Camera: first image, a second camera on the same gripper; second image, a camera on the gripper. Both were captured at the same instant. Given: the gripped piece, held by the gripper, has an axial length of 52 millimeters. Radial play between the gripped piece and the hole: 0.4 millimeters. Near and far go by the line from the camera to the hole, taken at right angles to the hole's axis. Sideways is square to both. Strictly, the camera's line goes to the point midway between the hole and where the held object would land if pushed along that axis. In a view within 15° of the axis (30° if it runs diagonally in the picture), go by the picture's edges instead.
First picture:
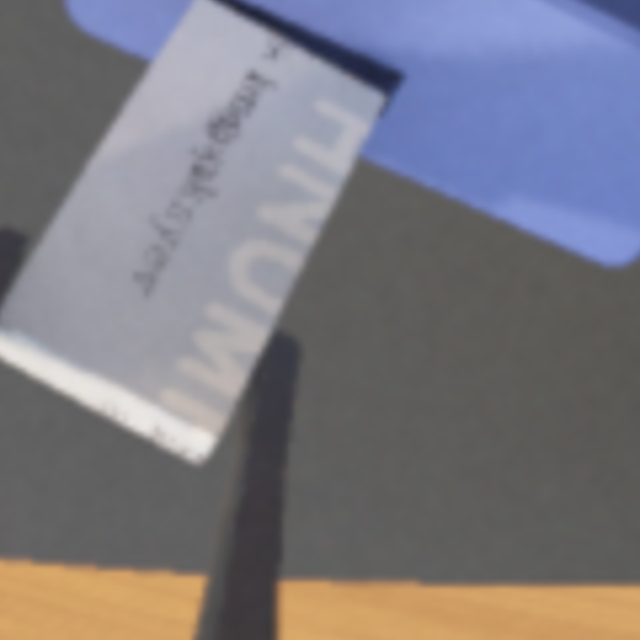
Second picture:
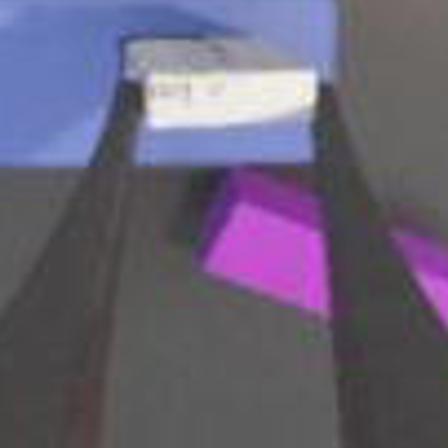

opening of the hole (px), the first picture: (298, 53)
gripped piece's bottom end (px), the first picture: (285, 60)
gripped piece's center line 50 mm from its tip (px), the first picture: (107, 378)
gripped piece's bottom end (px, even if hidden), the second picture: (191, 58)
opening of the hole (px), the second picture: (185, 56)
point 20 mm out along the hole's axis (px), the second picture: (188, 88)
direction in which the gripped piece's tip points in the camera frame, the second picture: [-0.16, -0.16, 0.97]
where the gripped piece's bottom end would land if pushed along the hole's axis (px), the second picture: (191, 55)
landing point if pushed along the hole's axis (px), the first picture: (289, 50)

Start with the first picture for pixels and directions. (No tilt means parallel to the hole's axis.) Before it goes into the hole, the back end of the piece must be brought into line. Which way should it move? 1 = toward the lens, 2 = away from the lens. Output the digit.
1

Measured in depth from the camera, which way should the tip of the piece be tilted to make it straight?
Away from the camera

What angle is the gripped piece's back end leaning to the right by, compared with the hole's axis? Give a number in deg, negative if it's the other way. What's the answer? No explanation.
-6

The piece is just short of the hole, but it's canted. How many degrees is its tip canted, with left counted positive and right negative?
-6°

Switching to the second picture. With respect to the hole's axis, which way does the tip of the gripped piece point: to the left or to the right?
left

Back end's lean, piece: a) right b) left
a
